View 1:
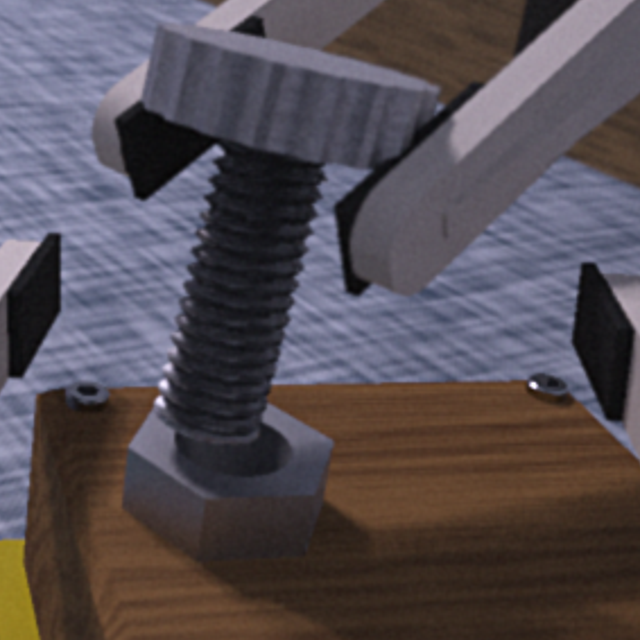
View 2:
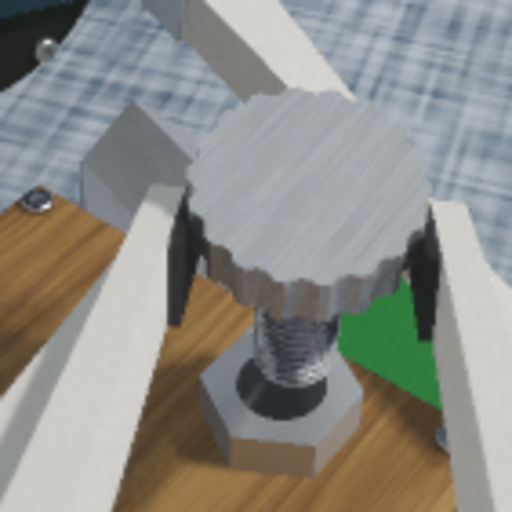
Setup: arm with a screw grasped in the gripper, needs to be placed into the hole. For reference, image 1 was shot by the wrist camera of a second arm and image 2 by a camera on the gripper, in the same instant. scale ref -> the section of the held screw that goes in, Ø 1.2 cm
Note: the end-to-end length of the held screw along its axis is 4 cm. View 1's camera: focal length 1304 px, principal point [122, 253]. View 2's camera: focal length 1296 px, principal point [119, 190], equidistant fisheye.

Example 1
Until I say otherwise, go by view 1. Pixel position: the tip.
[206, 422]
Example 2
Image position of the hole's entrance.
[233, 443]
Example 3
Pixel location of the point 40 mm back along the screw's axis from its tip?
[298, 55]
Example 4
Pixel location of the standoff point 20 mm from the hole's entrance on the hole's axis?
[257, 276]
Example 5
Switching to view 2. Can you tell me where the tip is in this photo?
[294, 352]
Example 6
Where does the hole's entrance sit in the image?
[281, 384]
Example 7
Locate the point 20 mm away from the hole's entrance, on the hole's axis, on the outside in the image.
[286, 286]
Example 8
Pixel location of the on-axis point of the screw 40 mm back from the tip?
[309, 180]
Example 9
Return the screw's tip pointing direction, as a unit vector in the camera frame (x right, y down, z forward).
[0.07, 0.60, 0.80]
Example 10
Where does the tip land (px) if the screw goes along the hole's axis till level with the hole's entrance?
[293, 366]
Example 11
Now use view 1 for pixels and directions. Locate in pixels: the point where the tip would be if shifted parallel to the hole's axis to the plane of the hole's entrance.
[202, 447]
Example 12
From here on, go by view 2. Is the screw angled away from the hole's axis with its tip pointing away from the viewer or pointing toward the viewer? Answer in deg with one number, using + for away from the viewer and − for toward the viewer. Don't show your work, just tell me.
+11
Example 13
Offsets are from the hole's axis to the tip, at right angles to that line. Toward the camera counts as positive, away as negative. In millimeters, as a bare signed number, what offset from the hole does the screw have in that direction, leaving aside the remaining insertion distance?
-3.3
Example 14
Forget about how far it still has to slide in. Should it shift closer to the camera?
Yes
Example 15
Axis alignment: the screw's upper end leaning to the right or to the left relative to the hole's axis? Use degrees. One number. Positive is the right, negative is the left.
+1
